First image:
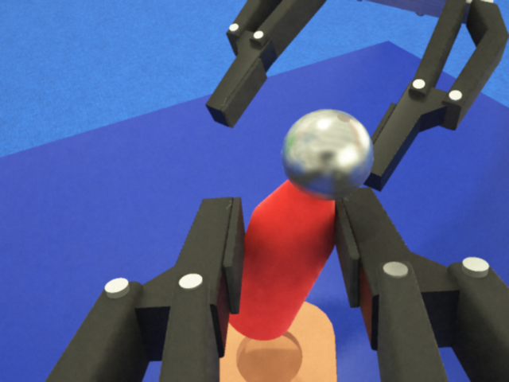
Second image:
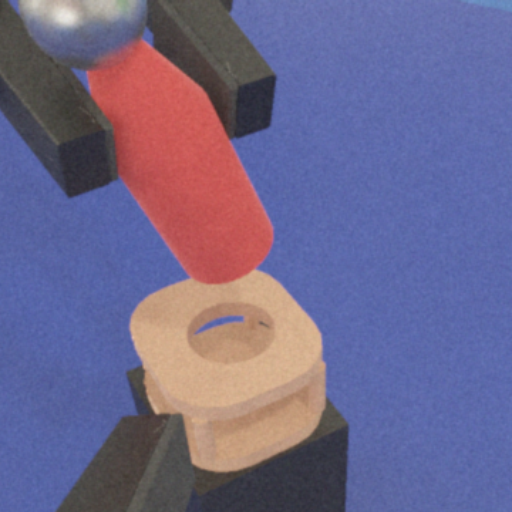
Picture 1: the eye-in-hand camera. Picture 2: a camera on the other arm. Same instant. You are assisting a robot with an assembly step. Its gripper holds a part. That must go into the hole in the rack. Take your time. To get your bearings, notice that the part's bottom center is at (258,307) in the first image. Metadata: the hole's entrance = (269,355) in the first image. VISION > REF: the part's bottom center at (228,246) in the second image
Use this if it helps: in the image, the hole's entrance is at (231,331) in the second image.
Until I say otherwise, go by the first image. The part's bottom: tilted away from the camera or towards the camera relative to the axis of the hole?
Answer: away

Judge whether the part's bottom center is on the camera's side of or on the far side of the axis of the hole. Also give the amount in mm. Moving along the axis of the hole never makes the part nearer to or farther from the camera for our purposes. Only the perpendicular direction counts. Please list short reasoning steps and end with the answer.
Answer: The first image: bottom at (258,307), hole at (269,355)
The second image: bottom at (228,246), hole at (231,331)
Let g be the gap along the axis, d the offset away from the first image's camera, and s the offset to the right in the first image
s ≈ -1.2 mm
In the first image it looks 15.6 mm out along the axis: 0.48 g + 0.88 d + 0.01 s = 15.6
In the second image it looks 21.3 mm out along the axis: 0.73 g - 0.57 d - 0.38 s = 21.3
Solving: g = 29.7 mm, d = 1.5 mm
=> far side, 1.5 mm

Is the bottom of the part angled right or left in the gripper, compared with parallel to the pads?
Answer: left

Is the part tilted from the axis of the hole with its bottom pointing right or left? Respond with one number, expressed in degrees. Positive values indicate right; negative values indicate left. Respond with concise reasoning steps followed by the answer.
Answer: Bottom at (258,307)
50 mm back along its center line: (304,203)
If it were straight, that would be at (240,198)
The difference has a component of 62.8 px right
At about 3.77 px/mm, that's 62.8 / 3.77 = 16.7 mm
Its top leans asin(16.7 / 50) = 20° that way, so its bottom points left
=> -20
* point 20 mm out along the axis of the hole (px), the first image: (264,326)
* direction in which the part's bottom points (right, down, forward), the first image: [-0.25, 0.72, 0.65]
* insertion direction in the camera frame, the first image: [0.09, 0.75, 0.66]
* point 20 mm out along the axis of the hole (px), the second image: (224,276)
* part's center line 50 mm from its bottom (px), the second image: (130,81)
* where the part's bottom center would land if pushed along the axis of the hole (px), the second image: (238,332)
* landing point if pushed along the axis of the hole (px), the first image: (265,352)
